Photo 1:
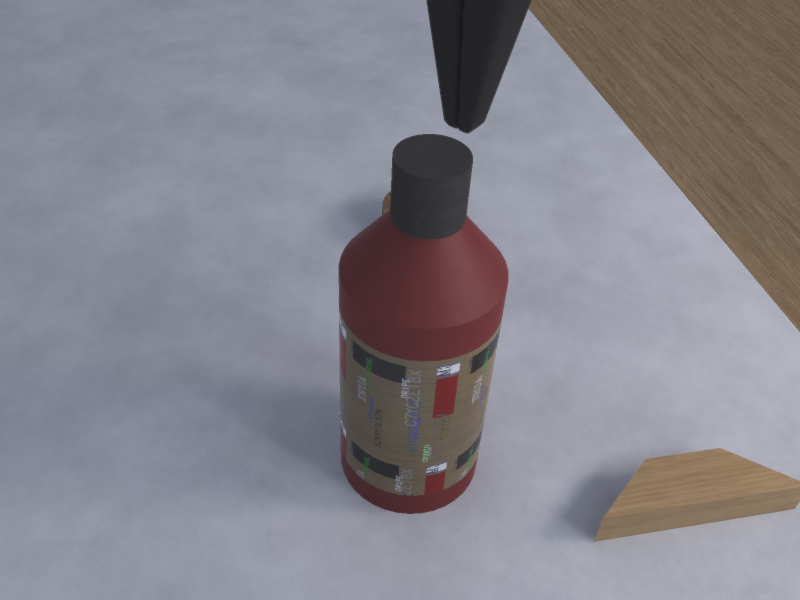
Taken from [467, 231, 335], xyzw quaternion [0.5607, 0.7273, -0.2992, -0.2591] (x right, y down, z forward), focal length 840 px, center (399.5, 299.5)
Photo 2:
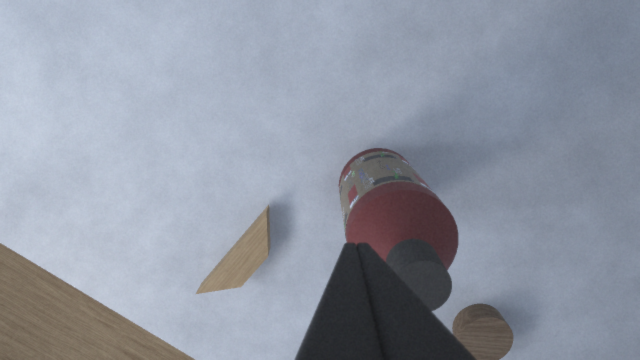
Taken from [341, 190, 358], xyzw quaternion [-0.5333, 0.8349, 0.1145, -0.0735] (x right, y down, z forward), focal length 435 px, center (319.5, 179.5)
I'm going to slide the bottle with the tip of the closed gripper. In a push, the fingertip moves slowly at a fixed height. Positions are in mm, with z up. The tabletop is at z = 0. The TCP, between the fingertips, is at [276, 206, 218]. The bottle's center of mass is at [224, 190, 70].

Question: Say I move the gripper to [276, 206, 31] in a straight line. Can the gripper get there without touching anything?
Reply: No.
